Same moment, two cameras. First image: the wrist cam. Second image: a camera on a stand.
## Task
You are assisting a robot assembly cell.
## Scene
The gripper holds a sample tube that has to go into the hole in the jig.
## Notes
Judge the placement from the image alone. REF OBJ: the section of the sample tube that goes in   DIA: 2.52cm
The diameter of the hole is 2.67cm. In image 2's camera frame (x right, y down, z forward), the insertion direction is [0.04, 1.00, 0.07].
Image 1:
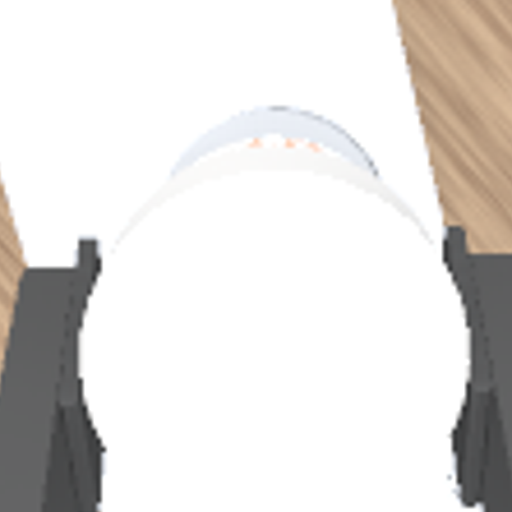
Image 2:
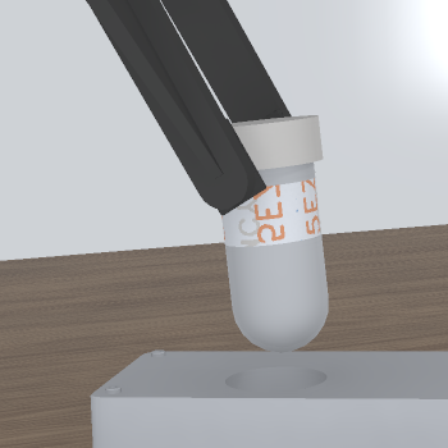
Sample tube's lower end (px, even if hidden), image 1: (271, 202)
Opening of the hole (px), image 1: (278, 215)
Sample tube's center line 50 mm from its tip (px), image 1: (274, 326)
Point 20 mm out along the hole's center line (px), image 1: (276, 242)
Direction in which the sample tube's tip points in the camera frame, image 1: [-0.02, -0.28, 0.96]
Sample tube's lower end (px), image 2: (285, 350)
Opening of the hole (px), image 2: (276, 378)
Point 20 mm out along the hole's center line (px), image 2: (273, 303)
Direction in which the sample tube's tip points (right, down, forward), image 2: [0.11, 0.99, 0.06]
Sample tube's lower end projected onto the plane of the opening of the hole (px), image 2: (286, 378)
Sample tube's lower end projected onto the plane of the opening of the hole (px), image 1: (272, 193)
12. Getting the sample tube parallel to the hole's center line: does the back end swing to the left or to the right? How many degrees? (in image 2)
Right, 4.1°
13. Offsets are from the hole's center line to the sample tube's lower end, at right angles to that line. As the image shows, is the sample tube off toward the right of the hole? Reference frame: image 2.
Yes
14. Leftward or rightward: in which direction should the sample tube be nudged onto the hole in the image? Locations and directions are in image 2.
Leftward
